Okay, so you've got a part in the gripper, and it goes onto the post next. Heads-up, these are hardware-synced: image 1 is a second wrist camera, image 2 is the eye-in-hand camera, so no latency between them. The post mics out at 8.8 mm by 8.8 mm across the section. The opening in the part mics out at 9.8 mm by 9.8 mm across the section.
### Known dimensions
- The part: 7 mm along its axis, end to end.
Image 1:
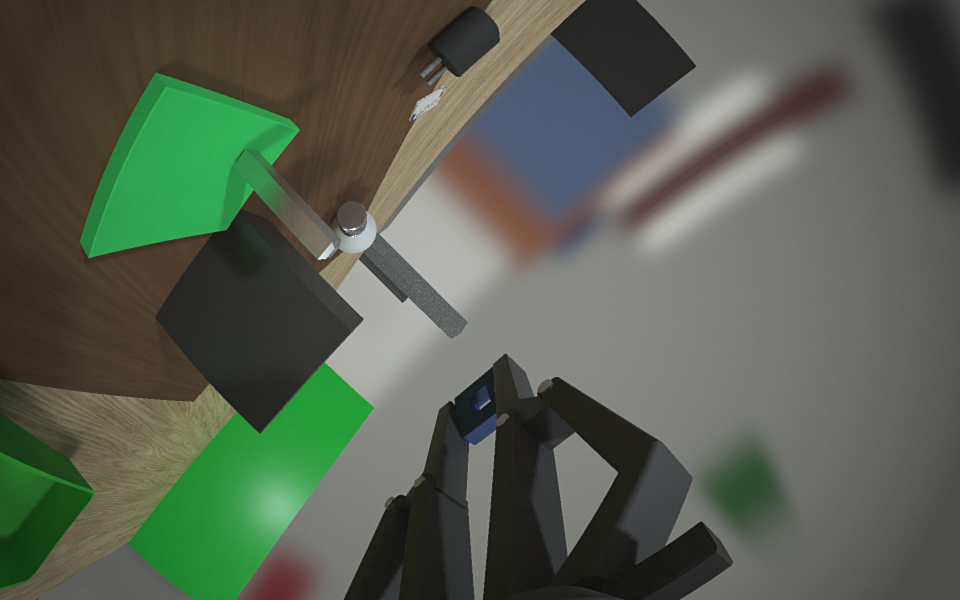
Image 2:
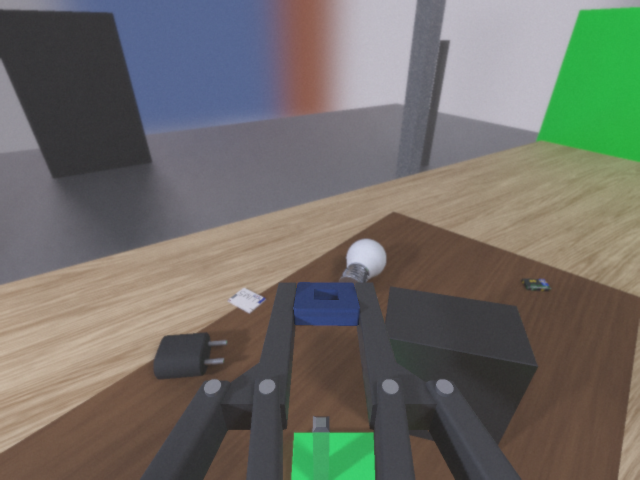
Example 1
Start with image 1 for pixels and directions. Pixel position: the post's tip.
(332, 252)
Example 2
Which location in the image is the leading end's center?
(478, 400)
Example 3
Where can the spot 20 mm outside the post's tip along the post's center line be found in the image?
(370, 290)
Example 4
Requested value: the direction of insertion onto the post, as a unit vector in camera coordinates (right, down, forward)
[-0.69, -0.70, -0.18]
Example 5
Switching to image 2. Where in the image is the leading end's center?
(325, 310)
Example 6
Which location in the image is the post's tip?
(321, 422)
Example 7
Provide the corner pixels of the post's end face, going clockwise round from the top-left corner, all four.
(316, 417), (326, 417), (326, 427), (316, 427)
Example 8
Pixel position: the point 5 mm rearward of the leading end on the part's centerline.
(326, 299)
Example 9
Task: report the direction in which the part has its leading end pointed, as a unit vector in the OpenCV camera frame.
[-0.01, 0.96, 0.27]
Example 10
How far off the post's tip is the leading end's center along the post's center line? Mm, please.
79 mm
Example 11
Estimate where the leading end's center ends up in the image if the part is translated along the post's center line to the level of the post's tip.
(324, 423)
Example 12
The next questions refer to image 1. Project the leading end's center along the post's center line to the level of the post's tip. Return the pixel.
(329, 256)
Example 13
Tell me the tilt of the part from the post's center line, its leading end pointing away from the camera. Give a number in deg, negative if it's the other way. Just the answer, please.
-15
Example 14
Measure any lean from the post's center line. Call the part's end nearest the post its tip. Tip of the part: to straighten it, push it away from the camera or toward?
Away
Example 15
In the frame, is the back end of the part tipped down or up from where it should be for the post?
up
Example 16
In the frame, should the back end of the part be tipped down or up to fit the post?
down
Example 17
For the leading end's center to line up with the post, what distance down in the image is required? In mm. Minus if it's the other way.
-2
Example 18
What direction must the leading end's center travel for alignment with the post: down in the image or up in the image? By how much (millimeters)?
2 mm up
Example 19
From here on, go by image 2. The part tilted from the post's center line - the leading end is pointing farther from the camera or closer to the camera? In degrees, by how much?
16° closer
